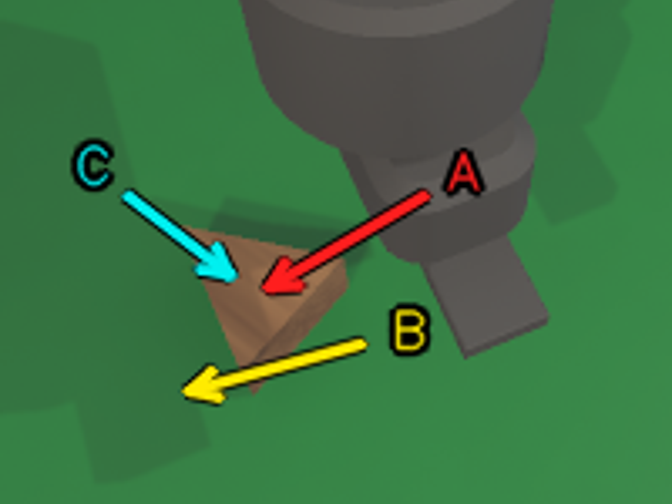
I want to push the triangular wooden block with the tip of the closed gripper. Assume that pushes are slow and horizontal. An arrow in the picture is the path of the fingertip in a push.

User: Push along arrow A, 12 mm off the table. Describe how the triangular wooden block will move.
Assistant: It slides, and turns clockwise by about 30° (seen from above).
